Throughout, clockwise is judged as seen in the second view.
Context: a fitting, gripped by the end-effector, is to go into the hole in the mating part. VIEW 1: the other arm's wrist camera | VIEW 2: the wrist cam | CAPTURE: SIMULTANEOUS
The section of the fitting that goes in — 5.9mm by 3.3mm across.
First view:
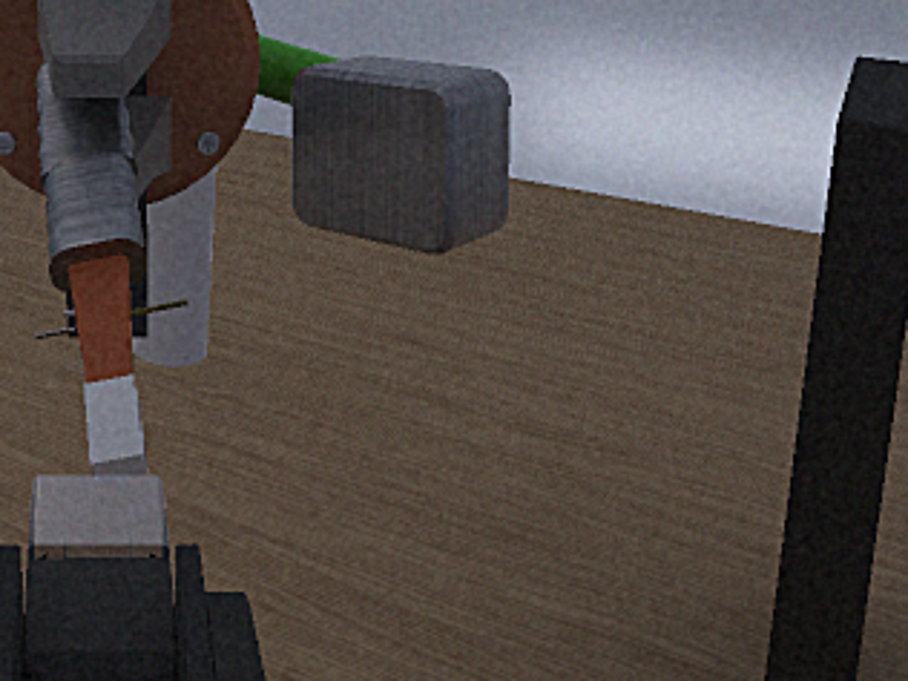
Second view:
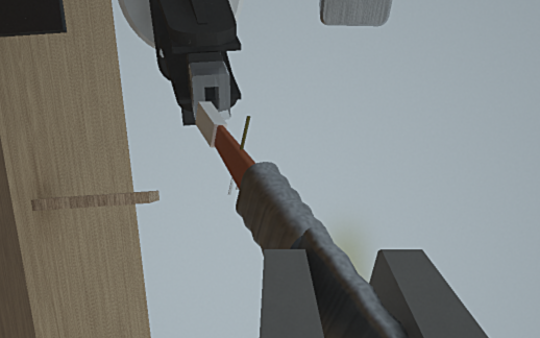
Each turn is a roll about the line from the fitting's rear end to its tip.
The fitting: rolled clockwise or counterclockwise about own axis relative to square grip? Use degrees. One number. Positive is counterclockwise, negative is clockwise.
-13
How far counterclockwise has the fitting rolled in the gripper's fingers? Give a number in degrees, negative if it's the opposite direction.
-13
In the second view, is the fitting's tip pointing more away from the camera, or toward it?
away
